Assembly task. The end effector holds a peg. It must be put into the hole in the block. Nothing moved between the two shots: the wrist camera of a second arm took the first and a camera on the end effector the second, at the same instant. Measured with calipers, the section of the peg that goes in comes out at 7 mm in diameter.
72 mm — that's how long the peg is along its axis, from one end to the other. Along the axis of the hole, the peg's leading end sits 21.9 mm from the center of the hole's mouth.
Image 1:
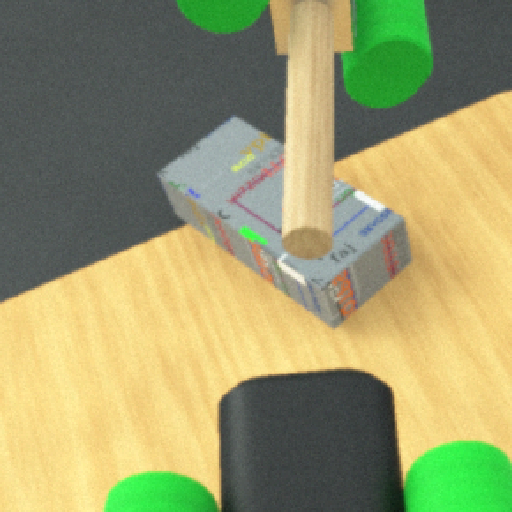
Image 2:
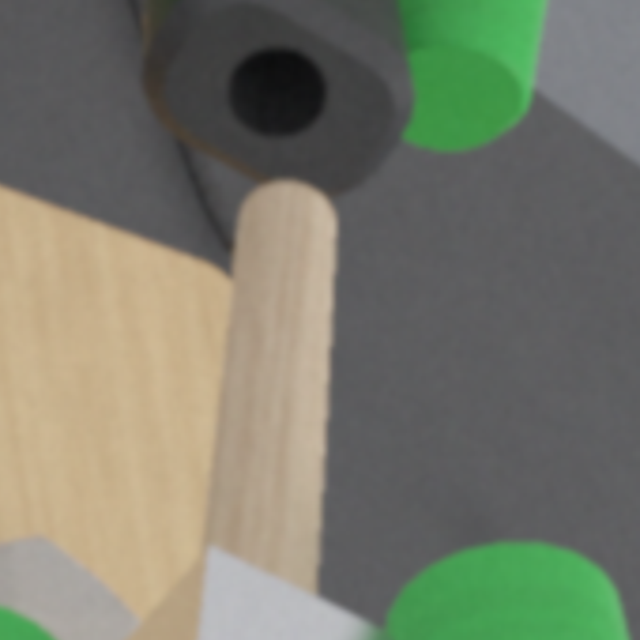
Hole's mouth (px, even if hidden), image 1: [311, 392]
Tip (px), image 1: [307, 243]
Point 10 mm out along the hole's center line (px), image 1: [306, 324]
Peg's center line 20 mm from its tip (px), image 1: [309, 133]
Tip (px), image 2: [287, 223]
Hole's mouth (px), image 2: [277, 93]
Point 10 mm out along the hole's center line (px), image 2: [282, 157]
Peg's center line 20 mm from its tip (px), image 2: [272, 394]
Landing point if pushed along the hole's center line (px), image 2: [276, 75]
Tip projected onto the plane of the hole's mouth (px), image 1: [318, 387]
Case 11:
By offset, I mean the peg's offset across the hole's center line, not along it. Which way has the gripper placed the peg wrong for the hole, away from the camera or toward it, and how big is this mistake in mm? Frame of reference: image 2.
Toward the camera, 1.6 mm.
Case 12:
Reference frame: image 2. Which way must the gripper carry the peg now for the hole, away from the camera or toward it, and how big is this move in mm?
Away from the camera, 1.6 mm.
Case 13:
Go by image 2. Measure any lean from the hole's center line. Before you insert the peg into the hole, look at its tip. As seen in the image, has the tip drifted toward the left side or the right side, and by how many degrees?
The right side, 5 degrees
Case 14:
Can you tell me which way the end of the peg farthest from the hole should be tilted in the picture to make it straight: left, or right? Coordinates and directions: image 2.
Right
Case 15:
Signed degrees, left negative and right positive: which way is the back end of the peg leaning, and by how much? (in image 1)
+4°
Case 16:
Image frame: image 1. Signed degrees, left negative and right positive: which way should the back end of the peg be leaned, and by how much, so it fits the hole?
-4°
